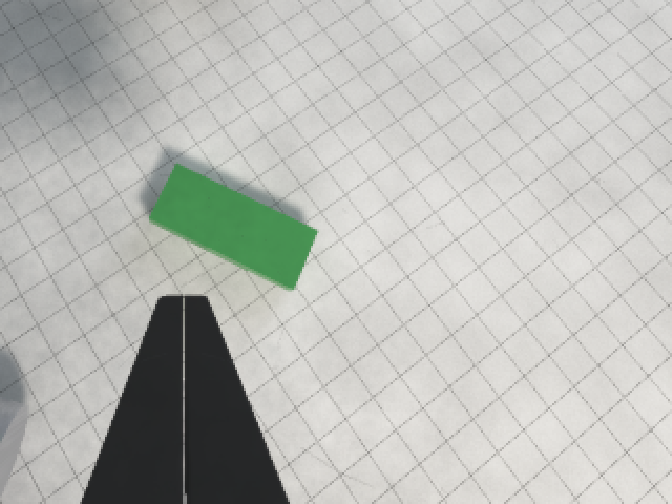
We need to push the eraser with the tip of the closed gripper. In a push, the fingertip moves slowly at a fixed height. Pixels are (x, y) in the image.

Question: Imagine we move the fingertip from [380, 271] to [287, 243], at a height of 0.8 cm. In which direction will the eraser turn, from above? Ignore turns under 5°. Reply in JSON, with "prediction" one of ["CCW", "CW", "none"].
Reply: {"prediction": "none"}

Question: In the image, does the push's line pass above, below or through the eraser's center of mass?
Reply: Through it
